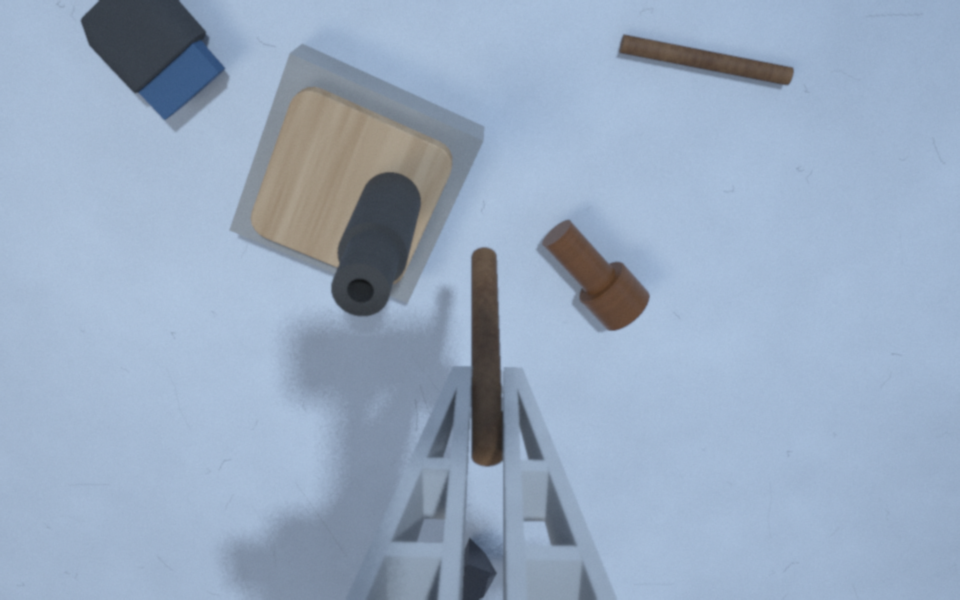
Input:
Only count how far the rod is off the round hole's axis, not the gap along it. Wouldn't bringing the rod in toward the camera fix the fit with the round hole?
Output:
No

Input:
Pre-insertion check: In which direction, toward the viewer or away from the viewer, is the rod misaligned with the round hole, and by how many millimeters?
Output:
Toward the viewer, 17.9 mm

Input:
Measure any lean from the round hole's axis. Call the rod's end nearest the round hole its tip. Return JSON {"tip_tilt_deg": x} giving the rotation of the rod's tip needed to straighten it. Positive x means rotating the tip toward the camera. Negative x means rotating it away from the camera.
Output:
{"tip_tilt_deg": -15}

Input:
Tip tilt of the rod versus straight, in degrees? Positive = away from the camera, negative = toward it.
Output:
-15°

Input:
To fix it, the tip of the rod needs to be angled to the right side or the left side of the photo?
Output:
It needs to be angled to the right side.

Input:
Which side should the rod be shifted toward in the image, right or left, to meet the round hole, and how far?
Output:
Left, 24.3 mm

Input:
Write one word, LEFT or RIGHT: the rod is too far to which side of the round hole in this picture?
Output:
RIGHT

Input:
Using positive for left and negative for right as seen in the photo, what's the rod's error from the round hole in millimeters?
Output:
-24.3 mm
